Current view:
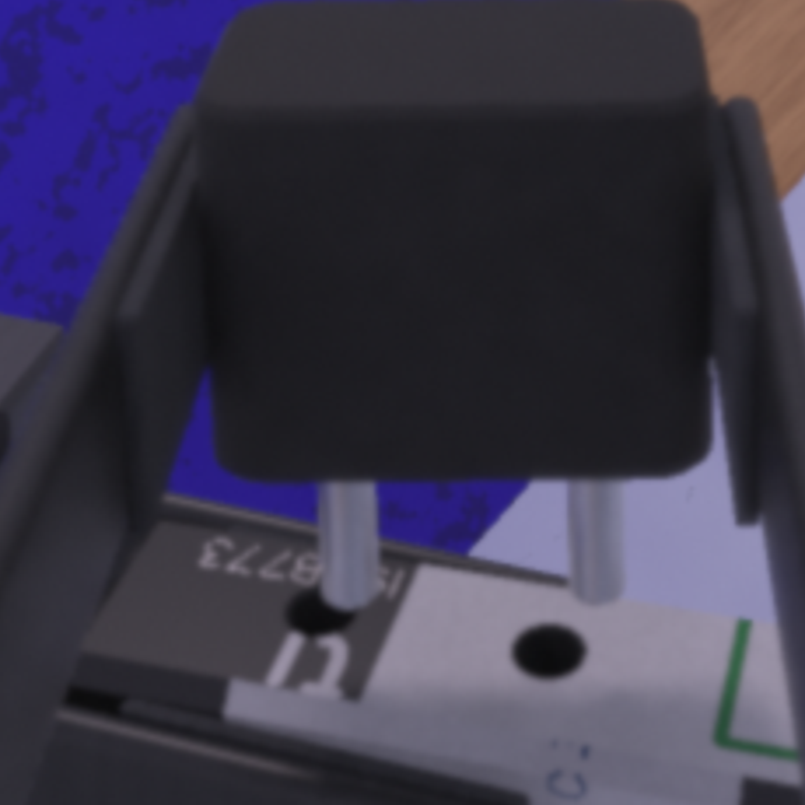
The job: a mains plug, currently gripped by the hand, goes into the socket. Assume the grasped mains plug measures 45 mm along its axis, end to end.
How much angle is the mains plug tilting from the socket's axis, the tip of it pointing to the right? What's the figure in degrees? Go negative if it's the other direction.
0
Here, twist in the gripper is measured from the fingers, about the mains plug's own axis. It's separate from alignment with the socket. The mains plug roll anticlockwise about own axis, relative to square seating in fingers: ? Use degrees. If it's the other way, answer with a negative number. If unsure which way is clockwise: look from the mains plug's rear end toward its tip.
0
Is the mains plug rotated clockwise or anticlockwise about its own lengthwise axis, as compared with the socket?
anticlockwise
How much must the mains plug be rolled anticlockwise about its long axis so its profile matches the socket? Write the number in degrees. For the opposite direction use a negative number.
-14
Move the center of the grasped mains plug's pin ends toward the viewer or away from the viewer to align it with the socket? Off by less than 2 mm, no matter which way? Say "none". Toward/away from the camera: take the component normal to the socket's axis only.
away
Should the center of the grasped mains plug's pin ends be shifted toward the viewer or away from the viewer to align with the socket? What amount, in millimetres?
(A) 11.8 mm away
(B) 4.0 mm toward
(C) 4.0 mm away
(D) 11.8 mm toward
C
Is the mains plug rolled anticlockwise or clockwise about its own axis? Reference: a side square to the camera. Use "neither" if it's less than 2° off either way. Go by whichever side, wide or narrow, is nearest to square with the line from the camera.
clockwise
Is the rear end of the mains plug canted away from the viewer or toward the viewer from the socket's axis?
away
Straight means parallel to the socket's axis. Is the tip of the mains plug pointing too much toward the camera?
Yes
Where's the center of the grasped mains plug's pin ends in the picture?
(474, 593)
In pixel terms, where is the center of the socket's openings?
(433, 630)
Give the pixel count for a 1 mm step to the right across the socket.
12.6
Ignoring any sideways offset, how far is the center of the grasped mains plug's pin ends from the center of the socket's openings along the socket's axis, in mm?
6.7 mm
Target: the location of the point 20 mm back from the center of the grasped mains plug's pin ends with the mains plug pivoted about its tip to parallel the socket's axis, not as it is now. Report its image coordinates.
(467, 366)
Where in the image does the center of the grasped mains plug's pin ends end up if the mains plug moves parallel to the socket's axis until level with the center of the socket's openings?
(476, 665)
